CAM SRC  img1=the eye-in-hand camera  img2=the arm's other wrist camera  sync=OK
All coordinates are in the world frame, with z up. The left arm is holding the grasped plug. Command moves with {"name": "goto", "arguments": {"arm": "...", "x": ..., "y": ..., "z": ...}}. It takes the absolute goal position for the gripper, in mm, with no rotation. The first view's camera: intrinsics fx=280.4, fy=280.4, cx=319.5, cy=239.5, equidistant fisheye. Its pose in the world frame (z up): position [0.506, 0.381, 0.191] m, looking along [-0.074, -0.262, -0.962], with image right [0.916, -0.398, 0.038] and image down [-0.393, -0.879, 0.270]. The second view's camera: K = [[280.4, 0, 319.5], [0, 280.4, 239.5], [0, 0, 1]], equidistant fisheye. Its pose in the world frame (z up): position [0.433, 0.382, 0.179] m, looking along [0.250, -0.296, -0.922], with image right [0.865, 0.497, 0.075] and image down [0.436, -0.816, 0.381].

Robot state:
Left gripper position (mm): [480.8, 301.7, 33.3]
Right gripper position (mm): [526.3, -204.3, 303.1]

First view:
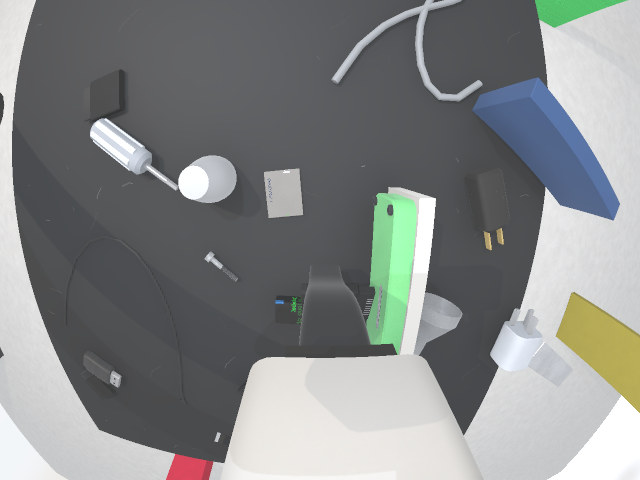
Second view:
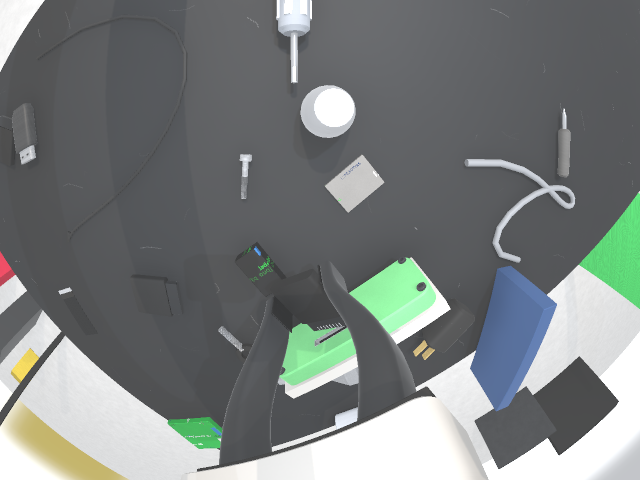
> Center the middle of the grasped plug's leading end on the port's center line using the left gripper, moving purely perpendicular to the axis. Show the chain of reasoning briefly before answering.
Now at [480.8, 301.7, 33.3]
Move by [-1.2, -2.7, 0.2]
x: 480.8 - 1.2 = 479.6
y: 301.7 - 2.7 = 299.0
z: 33.3 + 0.2 = 33.5
So: {"name": "goto", "arguments": {"arm": "left", "x": 479.6, "y": 299.0, "z": 33.5}}
